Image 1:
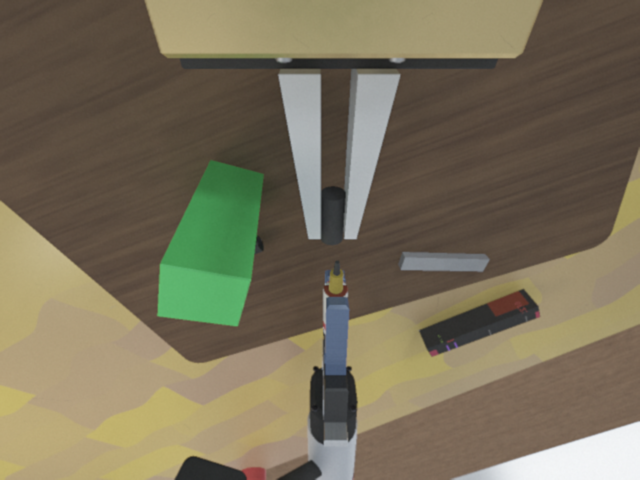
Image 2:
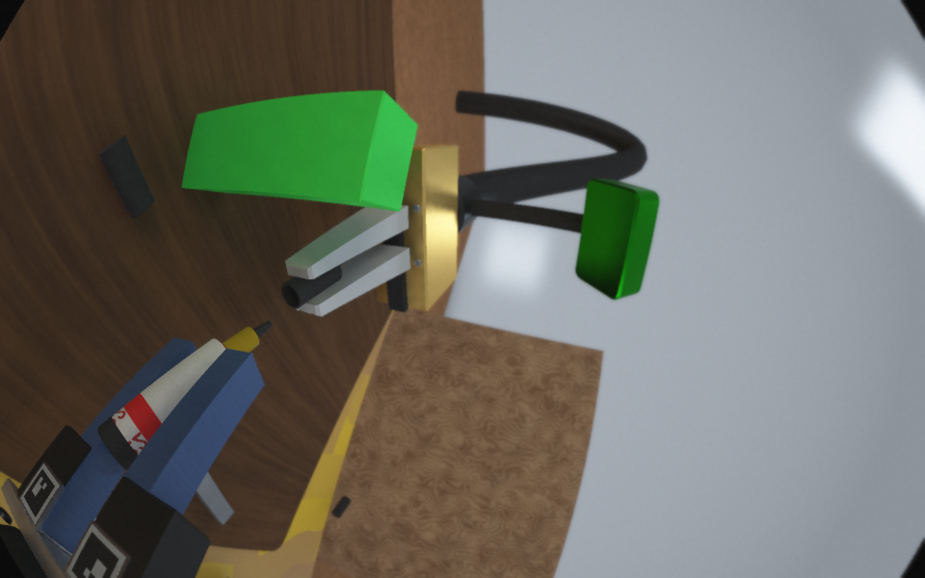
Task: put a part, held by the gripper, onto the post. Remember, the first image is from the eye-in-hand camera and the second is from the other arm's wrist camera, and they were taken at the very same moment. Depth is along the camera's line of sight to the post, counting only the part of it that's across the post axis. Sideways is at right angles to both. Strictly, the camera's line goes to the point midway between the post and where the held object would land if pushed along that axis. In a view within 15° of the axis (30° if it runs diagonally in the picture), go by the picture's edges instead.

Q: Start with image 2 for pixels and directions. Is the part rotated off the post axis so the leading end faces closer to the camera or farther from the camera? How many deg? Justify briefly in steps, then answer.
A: Leading end at (290, 296)
20 mm back along its center line: (321, 276)
If it were straight, that would be at (321, 276)
The difference has a component of 0.0 px closer to the camera
At about 1.4 px/mm, that's 0.0 / 1.4 = 0.0 mm
Its back end leans asin(0.0 / 20) = 0° that way
=> 0 degrees
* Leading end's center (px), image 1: (331, 237)
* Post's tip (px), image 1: (337, 262)
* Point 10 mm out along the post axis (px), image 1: (338, 249)
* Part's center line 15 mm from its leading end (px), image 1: (332, 215)
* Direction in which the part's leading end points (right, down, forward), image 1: [0.00, 0.74, 0.68]
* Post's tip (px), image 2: (269, 323)
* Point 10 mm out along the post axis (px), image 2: (287, 311)
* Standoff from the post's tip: 15.7 mm
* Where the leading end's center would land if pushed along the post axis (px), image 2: (263, 314)
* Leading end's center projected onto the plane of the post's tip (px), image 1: (330, 258)
